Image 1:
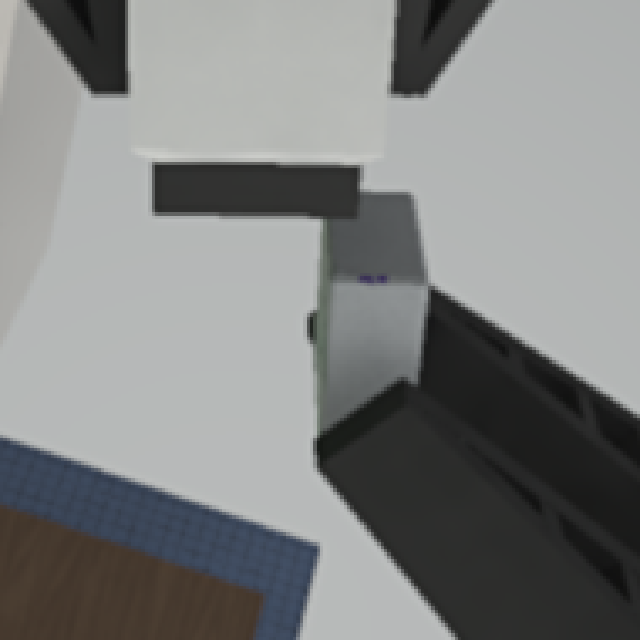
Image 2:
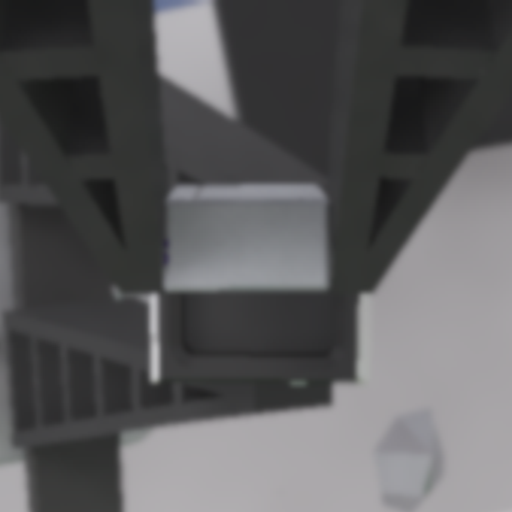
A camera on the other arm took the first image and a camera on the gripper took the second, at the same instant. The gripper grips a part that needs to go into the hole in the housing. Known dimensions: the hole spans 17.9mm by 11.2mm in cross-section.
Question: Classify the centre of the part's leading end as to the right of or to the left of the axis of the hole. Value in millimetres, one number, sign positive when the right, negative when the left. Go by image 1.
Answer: 11.2
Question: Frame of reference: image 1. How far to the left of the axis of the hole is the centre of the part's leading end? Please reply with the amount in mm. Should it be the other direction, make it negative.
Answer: -11.2
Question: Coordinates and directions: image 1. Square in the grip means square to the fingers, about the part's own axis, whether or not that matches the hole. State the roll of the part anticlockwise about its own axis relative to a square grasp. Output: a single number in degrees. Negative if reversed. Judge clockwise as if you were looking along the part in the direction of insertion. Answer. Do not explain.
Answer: 0
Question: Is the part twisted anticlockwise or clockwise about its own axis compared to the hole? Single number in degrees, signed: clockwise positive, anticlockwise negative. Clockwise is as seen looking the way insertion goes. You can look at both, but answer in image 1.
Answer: 0
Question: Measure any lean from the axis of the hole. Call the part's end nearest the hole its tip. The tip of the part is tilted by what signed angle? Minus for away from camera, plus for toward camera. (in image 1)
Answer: +4°
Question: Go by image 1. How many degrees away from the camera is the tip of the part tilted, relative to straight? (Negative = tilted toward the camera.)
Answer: -4°
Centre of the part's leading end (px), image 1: x=374, y=231
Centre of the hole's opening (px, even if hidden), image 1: x=254, y=158
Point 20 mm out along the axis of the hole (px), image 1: x=249, y=344
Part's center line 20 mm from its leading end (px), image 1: x=359, y=398
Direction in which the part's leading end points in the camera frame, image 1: [0.01, -0.65, -0.76]
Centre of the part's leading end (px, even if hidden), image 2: x=247, y=224
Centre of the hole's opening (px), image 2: x=257, y=312
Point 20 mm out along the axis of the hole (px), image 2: x=243, y=344
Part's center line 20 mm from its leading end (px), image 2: x=247, y=244
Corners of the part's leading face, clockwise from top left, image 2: x=178, y=190, x=314, y=189, x=314, y=259, x=180, y=260
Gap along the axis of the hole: 6.9 mm
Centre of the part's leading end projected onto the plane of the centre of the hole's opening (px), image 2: x=251, y=218
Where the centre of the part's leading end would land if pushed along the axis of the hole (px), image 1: x=379, y=164
